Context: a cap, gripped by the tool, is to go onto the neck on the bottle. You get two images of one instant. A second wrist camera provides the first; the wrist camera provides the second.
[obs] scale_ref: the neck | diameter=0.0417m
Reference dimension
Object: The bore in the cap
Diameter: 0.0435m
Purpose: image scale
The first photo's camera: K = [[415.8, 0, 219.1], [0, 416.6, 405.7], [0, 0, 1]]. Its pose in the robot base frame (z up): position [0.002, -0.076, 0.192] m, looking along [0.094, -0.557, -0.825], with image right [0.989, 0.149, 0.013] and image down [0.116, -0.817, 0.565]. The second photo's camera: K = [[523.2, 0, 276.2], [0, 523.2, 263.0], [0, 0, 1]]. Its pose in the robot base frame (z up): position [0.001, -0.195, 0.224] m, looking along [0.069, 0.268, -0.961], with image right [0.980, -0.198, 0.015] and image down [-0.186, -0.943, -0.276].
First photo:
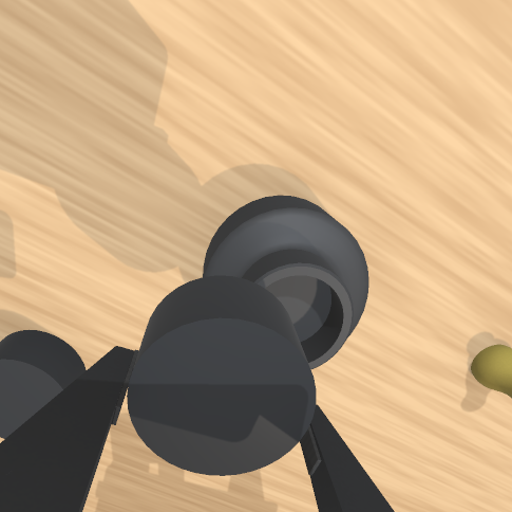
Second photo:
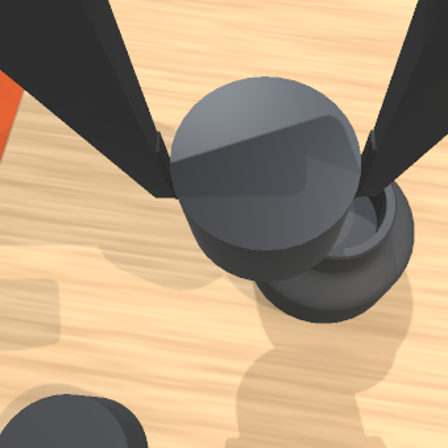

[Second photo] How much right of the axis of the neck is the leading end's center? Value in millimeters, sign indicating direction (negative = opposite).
-23
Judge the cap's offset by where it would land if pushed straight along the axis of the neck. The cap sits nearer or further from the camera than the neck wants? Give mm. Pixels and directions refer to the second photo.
Nearer, 14 mm.
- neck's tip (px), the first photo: (294, 323)
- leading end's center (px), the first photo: (220, 351)
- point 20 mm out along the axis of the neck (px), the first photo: (305, 349)
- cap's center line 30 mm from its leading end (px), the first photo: (221, 404)
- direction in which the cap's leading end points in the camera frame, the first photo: [-0.01, -0.57, 0.82]
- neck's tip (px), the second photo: (337, 201)
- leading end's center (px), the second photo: (266, 206)
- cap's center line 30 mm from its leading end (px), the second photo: (265, 161)
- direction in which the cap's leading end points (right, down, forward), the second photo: [-0.01, 0.28, 0.96]
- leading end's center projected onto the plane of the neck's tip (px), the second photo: (266, 227)
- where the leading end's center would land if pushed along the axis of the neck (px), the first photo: (219, 326)
